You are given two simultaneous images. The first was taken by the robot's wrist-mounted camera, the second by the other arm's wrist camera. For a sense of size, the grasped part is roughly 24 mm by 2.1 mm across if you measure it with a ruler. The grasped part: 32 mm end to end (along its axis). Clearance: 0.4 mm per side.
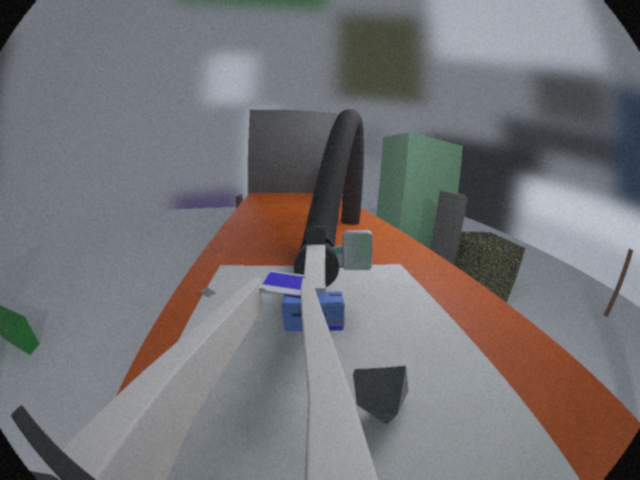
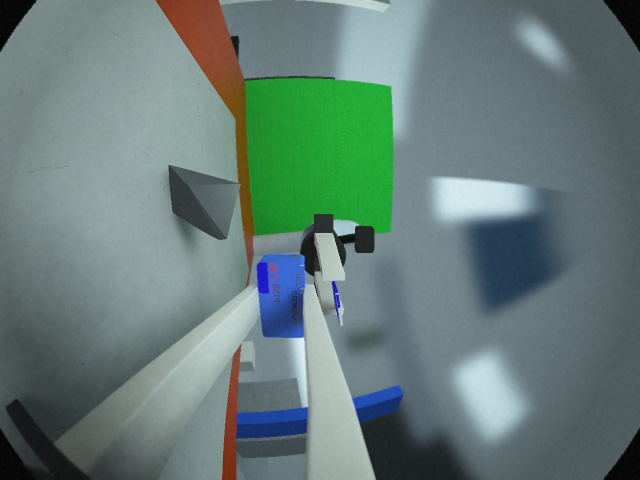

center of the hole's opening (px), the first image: (308, 314)
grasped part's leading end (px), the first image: (288, 274)
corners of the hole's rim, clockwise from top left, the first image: (291, 313), (326, 313), (326, 316), (291, 316)
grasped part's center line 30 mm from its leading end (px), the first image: (281, 292)
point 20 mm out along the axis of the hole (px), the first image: (307, 330)
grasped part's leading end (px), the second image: (339, 310)
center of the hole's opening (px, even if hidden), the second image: (290, 293)
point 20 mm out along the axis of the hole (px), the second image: (292, 282)
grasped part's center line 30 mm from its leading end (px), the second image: (334, 293)
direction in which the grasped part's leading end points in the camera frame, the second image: [0.05, 0.16, -0.99]
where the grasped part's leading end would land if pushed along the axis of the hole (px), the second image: (339, 310)
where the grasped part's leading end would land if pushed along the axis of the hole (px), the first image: (288, 274)

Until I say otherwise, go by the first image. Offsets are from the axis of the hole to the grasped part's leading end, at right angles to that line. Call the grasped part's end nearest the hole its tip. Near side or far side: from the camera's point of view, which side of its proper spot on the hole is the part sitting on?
Near side

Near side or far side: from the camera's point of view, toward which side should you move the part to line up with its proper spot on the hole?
Far side

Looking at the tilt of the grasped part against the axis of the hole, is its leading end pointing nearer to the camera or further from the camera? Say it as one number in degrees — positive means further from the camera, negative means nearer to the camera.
0

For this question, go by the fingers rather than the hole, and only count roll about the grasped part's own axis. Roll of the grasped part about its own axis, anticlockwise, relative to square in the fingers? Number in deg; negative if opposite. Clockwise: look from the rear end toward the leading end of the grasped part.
-9

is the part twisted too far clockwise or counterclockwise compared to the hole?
clockwise

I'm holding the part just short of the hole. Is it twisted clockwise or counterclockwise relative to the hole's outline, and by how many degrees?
Clockwise, 9 degrees.
